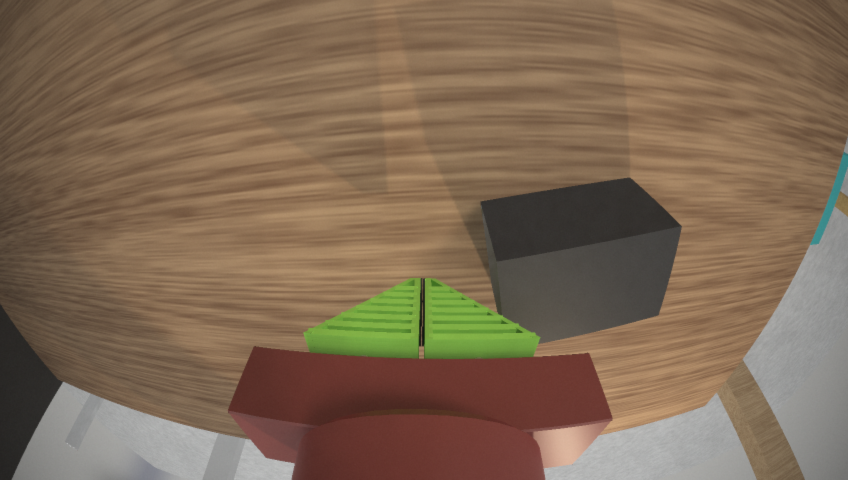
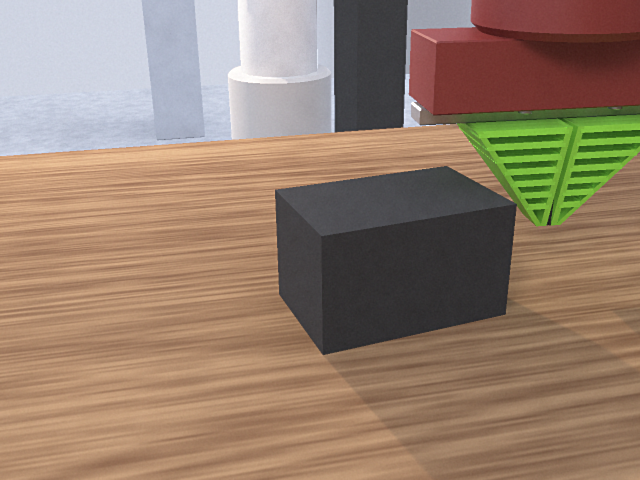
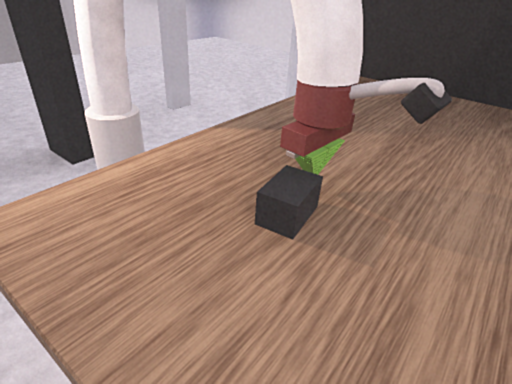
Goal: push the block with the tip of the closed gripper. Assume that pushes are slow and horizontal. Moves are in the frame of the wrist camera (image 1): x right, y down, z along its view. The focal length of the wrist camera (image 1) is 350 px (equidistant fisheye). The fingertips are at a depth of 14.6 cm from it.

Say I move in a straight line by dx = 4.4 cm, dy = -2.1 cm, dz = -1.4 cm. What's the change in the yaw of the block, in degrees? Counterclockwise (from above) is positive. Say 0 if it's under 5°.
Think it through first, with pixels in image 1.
The push goes from (422, 289) to (536, 240).
In image 1, it goes mostly right.
The center of mass is at (575, 259). Projected to the push's height, it's at (577, 263).
The push's line passes above the center of mass.
Pushing right, above the center of mass, turns it clockwise.
Answer: -19

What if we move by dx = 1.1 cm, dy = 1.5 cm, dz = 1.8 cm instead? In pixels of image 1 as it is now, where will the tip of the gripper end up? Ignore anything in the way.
(446, 316)

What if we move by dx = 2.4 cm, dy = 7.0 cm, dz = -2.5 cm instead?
(481, 464)

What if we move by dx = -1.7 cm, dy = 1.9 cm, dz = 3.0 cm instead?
(389, 317)

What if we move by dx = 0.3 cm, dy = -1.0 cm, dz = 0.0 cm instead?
(429, 265)

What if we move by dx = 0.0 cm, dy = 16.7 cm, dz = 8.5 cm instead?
(423, 479)

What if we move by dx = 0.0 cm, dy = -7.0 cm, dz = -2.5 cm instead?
(422, 104)
